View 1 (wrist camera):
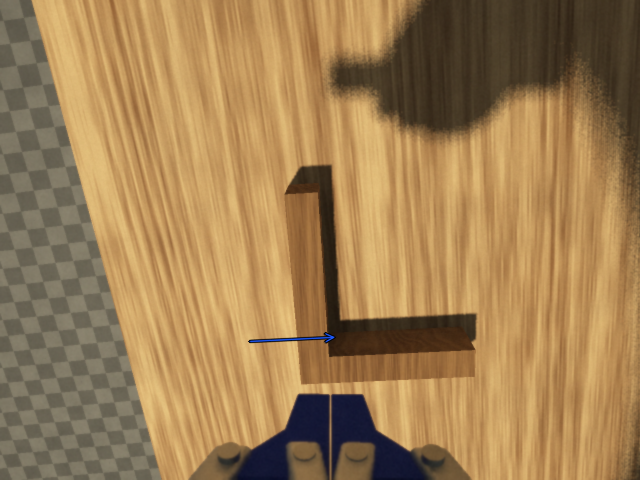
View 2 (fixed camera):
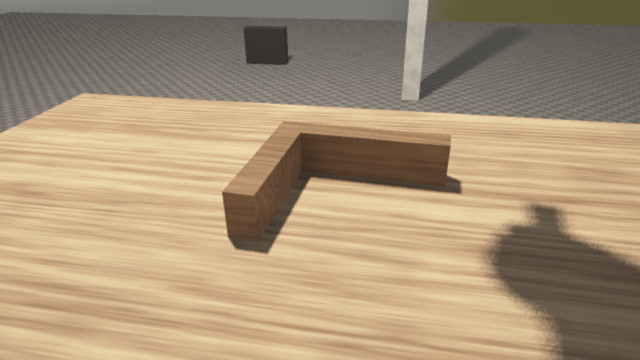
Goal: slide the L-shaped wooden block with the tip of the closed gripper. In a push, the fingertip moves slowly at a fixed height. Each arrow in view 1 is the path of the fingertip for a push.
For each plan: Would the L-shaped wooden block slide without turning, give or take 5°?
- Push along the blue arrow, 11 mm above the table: No
